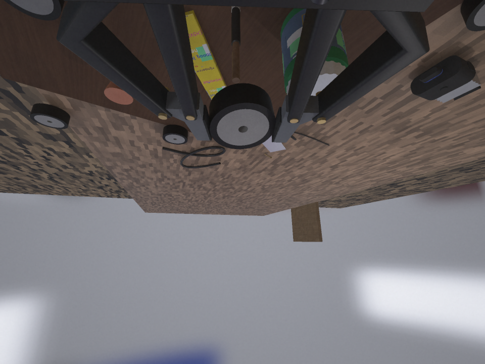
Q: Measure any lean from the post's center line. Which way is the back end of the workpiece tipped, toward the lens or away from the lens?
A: Toward the lens
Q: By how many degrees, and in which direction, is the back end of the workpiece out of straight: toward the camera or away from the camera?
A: 11°, toward the camera
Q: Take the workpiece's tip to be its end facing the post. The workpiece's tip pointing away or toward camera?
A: away
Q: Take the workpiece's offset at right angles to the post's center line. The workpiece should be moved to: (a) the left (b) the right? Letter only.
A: a
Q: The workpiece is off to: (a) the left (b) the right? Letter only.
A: b
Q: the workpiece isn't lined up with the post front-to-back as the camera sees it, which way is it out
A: forward, toward the camera
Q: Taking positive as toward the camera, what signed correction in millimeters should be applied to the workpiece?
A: -2.9 mm
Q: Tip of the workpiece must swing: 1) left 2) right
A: 2
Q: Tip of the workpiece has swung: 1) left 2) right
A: 1
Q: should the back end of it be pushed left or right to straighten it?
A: left
